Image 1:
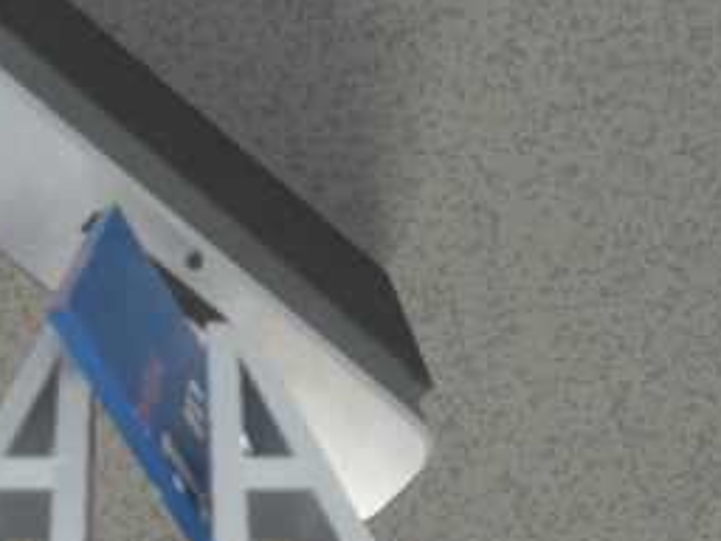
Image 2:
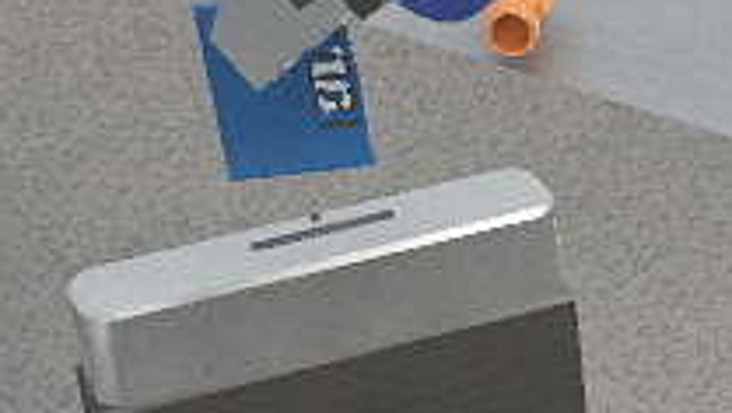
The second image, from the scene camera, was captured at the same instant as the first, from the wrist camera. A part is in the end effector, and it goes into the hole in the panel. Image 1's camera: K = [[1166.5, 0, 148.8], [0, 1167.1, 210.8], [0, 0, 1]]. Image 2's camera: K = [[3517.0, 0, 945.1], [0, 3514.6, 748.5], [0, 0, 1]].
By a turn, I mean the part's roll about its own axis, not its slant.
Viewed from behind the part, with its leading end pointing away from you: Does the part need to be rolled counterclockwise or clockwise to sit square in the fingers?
Clockwise

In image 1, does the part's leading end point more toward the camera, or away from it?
Away

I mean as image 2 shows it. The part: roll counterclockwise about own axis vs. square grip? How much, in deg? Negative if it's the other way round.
31
